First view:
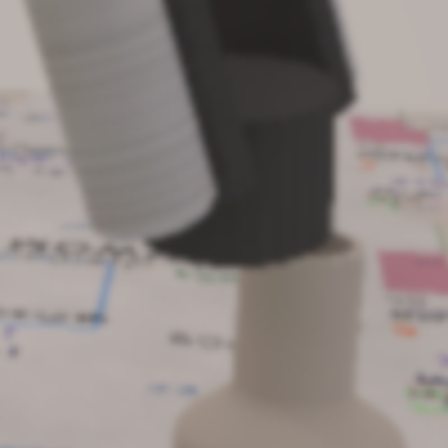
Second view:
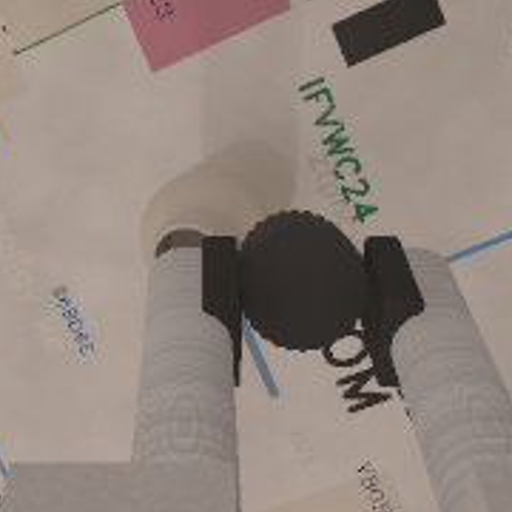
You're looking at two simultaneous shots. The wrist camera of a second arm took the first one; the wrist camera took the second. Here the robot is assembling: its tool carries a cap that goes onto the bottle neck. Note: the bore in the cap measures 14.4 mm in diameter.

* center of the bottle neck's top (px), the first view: (303, 242)
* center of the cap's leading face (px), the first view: (234, 227)
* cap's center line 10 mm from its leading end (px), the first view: (234, 132)
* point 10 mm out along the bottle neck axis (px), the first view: (309, 150)
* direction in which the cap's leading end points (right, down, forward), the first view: [0.04, 0.93, 0.38]
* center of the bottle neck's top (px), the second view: (186, 260)
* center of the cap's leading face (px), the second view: (294, 269)
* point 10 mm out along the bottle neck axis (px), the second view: (176, 271)
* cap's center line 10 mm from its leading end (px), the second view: (300, 282)
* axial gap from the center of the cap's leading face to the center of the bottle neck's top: 6.0 mm
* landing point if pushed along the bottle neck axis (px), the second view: (296, 262)
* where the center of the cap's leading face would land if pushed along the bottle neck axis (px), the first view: (230, 286)

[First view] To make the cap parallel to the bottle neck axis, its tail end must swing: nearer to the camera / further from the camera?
further

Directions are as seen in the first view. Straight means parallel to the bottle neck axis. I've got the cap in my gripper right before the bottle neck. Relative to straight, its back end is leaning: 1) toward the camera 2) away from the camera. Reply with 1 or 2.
1

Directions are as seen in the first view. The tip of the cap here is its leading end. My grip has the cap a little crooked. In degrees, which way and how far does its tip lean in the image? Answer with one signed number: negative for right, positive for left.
-3.0°

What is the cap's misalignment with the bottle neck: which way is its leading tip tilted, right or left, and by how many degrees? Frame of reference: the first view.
Right, 3.0 degrees

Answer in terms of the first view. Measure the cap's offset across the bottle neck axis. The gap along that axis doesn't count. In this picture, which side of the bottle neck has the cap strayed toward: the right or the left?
It has strayed toward the left.

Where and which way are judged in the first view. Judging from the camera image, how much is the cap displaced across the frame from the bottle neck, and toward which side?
7.0 mm toward the left

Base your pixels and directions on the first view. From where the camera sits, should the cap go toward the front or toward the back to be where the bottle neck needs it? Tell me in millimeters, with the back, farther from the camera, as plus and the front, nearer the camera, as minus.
+17.1 mm
